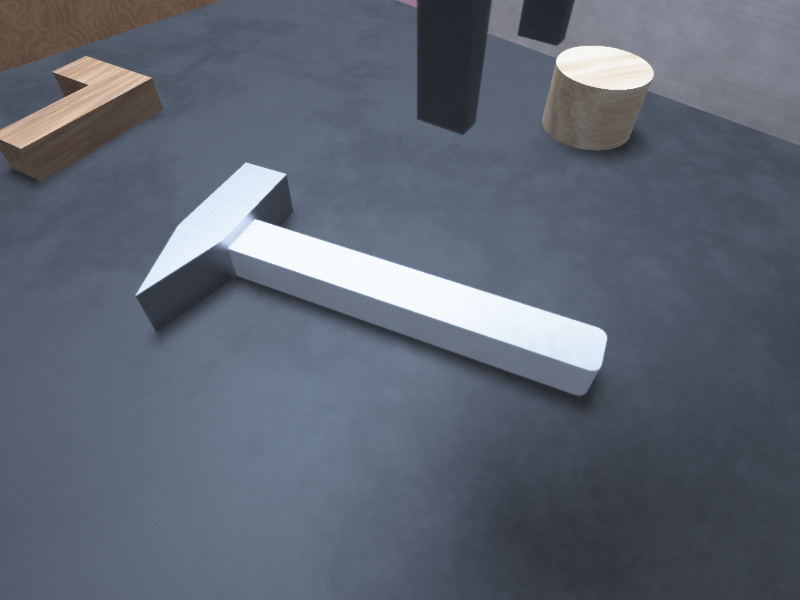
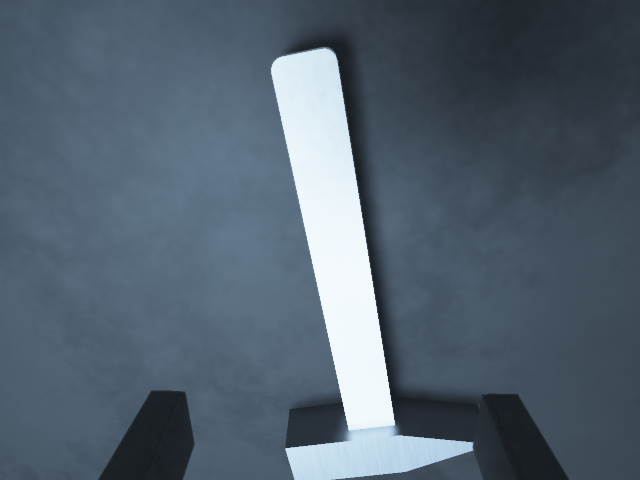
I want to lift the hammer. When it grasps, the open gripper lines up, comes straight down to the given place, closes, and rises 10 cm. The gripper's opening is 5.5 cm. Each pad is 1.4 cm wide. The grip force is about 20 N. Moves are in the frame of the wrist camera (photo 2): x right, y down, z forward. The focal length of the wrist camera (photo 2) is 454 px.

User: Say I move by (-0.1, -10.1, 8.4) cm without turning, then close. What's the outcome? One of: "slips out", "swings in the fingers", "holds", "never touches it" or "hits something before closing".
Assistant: swings in the fingers
